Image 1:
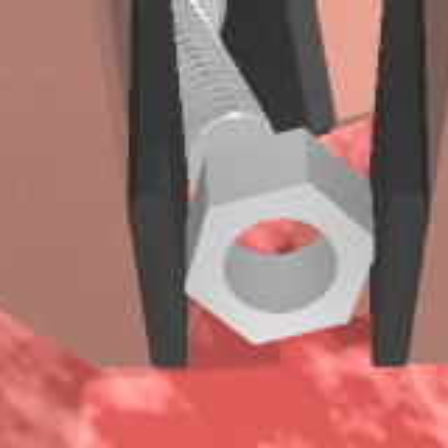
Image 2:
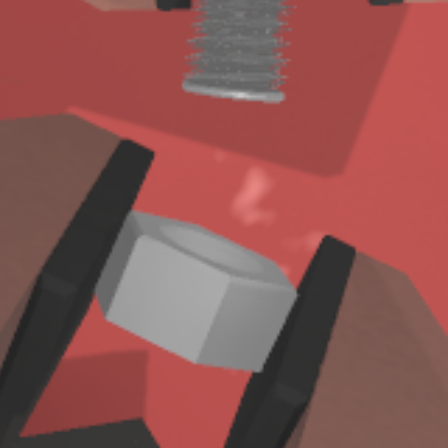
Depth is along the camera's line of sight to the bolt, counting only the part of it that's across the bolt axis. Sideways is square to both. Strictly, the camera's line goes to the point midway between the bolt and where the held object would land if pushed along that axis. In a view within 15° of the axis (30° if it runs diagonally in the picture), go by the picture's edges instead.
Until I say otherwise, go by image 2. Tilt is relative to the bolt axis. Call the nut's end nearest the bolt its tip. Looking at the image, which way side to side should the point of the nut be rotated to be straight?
Left
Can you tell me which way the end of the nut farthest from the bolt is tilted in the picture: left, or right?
Left
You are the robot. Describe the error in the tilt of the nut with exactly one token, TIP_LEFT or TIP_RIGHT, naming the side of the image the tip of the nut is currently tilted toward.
TIP_RIGHT
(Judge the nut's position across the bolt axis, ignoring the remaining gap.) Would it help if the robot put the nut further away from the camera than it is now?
Yes
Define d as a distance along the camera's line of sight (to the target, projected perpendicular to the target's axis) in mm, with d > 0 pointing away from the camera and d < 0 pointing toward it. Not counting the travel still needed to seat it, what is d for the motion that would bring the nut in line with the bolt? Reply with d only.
2.0
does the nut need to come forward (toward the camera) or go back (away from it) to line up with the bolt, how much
back, 2.0 mm
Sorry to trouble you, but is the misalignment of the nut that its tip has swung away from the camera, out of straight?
No
